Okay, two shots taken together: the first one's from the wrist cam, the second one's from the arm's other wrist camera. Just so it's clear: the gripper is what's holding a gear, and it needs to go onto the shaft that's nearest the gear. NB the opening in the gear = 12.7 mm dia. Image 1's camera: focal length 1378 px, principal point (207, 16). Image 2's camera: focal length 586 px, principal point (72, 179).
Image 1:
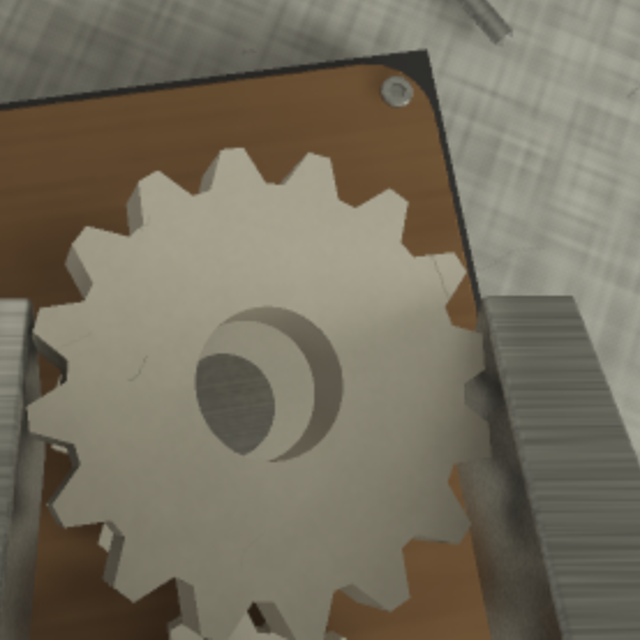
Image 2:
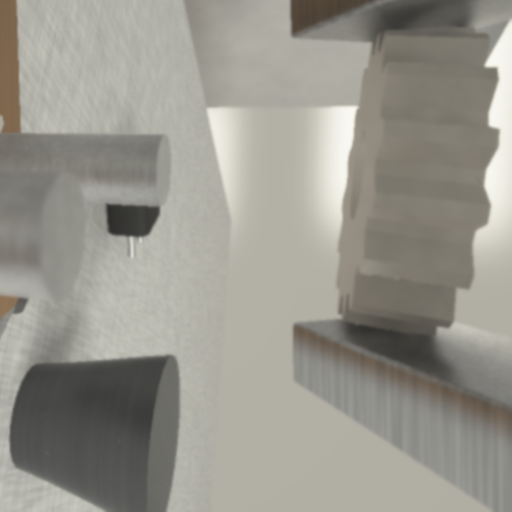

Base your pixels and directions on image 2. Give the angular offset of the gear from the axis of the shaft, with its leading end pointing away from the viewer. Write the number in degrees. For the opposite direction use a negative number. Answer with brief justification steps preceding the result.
Leading end at (357, 175)
10 mm back along its center line: (440, 183)
If it were straight, that would be at (440, 177)
The difference has a component of 0.1 px toward the viewer
At about 1.83 px/mm, that's 0.1 / 1.83 = 0.1 mm
Its tail end leans asin(0.1 / 10) = 1° that way, so its leading end points away from the viewer
So: 1
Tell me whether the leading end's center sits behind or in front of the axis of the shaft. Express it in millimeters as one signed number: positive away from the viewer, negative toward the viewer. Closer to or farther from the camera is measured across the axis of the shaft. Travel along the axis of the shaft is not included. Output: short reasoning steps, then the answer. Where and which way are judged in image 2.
Leading end at (357, 175), shaft at (164, 170)
Gap along the axis ≈ 27.3 mm
Pushed straight on, it lands at (163, 169)
Its miss has a component of 0.5 px toward the viewer
Scale that way ≈ 1.27 px/mm
Offset = 0.5 / 1.27 = 0.4 mm
So: -0.4
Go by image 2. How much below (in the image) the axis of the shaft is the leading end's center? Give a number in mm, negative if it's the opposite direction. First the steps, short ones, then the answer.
Leading end at (357, 175), shaft at (164, 170)
Gap along the axis ≈ 27.3 mm
Pushed straight on, it lands at (163, 169)
Its miss has a component of 1.1 px toward the top of the picture
Scale that way ≈ 6.41 px/mm
Offset = 1.1 / 6.41 = 0.2 mm
So: -0.2
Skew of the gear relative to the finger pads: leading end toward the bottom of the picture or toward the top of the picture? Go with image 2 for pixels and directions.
Up
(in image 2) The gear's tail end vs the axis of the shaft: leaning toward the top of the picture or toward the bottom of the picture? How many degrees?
5° down
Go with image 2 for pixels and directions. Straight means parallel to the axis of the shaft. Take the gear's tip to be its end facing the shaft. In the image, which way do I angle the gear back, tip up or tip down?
Tip down
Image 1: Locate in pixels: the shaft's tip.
(224, 406)
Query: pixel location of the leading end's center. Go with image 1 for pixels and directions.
(246, 391)
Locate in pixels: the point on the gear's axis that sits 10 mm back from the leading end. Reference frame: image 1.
(268, 383)
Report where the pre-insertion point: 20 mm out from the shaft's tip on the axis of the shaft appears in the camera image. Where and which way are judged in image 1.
(241, 392)
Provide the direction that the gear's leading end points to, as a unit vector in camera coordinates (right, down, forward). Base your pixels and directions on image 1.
[-0.15, 0.32, 0.93]
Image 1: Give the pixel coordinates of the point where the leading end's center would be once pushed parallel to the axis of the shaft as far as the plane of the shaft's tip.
(222, 410)
